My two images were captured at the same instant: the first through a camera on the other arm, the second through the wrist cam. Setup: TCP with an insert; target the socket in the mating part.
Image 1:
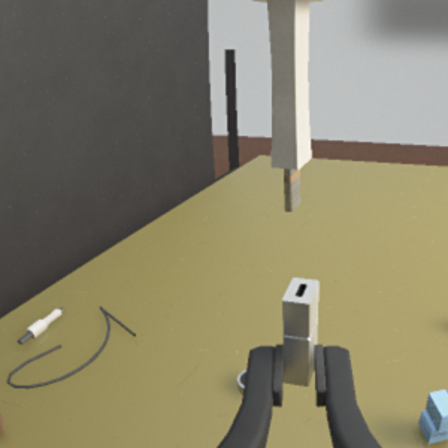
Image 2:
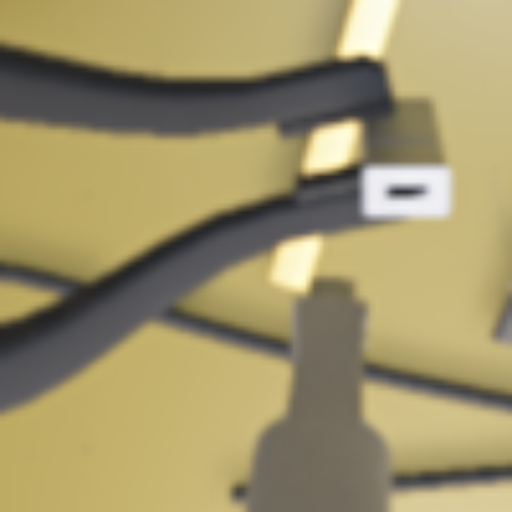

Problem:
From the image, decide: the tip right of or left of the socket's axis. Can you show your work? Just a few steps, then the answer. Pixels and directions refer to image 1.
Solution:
Tip at [292, 206], socket at [301, 290]
Gap along the axis ≈ 22.0 mm
Pushed straight in, it lands at [292, 313]
Its miss has a component of 8.4 px left
Scale that way ≈ 5.02 px/mm
Offset = 8.4 / 5.02 = 1.7 mm
Final answer: Left
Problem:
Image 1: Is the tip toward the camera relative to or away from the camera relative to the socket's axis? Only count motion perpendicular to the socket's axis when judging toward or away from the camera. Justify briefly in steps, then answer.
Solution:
Image 1: tip at [292, 206], socket at [301, 290]
Image 2: tip at [332, 282], socket at [406, 191]
Let g be the gap along the axis, d the offset away from image 1's camera, and s the offset to the right in image 1
s ≈ -1.7 mm
In image 1 it looks 14.1 mm out along the axis: 0.85 g + 0.53 d + 0.01 s = 14.1
In image 2 it looks -8.8 mm across the axis (right is positive): 1.0 d + 0.1 s = -8.8
Solving: g = 22.0 mm, d = -8.6 mm
Final answer: Toward
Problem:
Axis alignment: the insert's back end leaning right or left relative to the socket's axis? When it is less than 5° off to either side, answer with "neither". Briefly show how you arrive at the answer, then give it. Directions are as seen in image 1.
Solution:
Tip at [292, 206]
30 mm back along its center line: [289, 25]
If it were straight, that would be at [293, 25]
The difference has a component of 3.6 px left
At about 6.42 px/mm, that's 3.6 / 6.42 = 0.6 mm
Its back end leans asin(0.6 / 30) = 1° that way, so its tip points right
Final answer: neither
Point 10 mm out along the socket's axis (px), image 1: [301, 247]
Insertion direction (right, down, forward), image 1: [-0.01, 0.97, 0.25]
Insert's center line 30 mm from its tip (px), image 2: [322, 442]
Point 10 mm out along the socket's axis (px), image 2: [411, 228]
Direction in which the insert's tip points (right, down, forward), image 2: [0.04, -0.26, 0.96]
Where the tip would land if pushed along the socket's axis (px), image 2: [330, 195]
